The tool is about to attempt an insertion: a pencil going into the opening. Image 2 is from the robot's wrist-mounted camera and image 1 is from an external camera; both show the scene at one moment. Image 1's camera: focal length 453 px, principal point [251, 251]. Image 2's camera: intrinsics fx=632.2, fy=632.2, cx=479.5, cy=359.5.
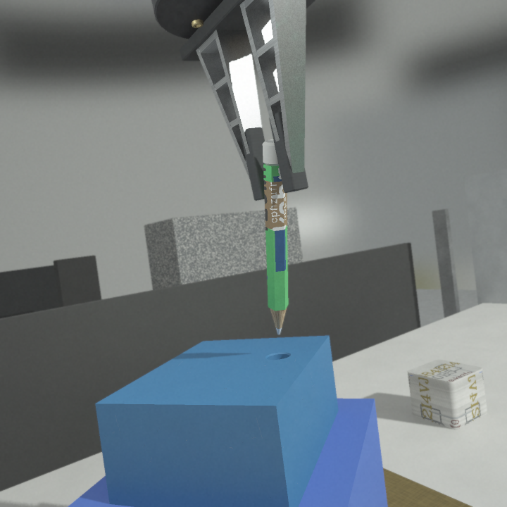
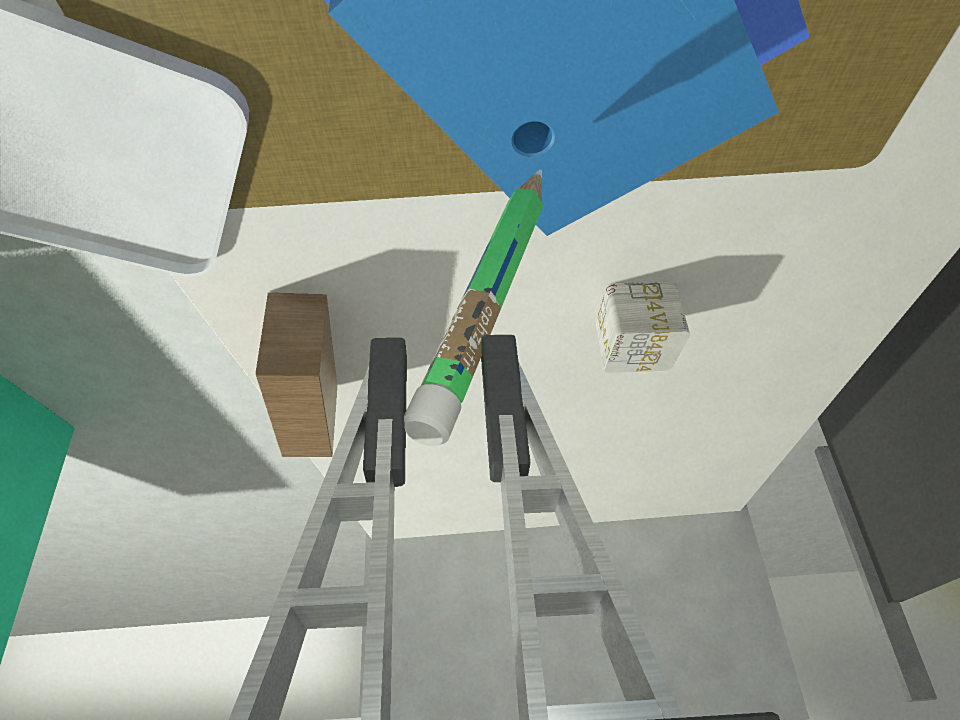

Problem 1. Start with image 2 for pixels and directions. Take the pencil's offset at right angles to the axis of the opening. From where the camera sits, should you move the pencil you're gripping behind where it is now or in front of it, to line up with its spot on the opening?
In front
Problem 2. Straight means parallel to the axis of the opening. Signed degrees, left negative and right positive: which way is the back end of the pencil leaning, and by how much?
-18.6°
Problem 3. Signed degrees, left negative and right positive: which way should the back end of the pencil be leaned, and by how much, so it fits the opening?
+18.6°
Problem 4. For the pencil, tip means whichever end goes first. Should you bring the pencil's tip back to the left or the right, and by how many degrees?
The left, 18.6°
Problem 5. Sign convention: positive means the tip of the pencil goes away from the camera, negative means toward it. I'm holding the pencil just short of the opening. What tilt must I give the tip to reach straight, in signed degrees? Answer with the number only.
-12.5
